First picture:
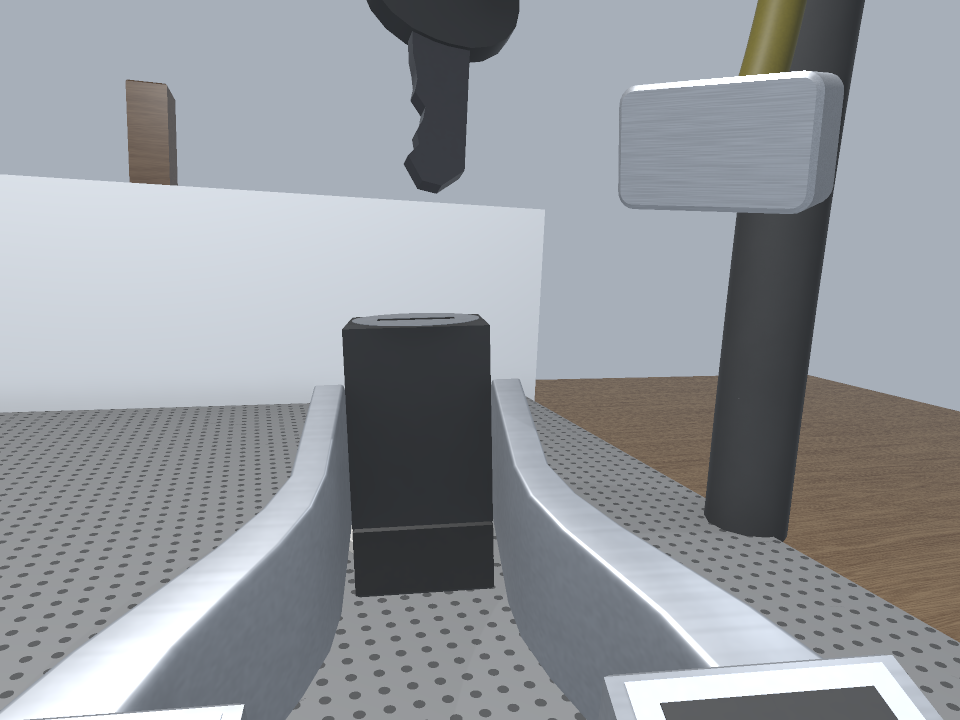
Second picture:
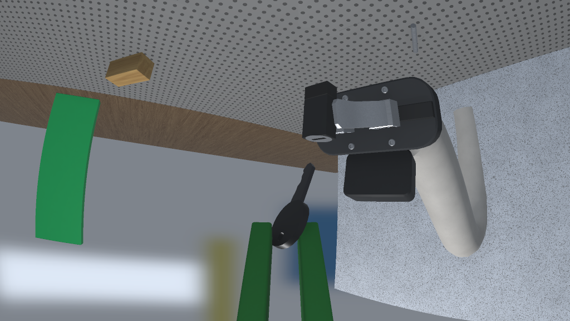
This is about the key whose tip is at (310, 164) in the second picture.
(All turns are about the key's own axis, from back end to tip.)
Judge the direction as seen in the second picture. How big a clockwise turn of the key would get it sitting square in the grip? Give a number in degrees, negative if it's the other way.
-35

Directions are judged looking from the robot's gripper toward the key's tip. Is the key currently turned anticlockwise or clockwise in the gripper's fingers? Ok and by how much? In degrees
35° clockwise

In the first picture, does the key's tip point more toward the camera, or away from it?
toward
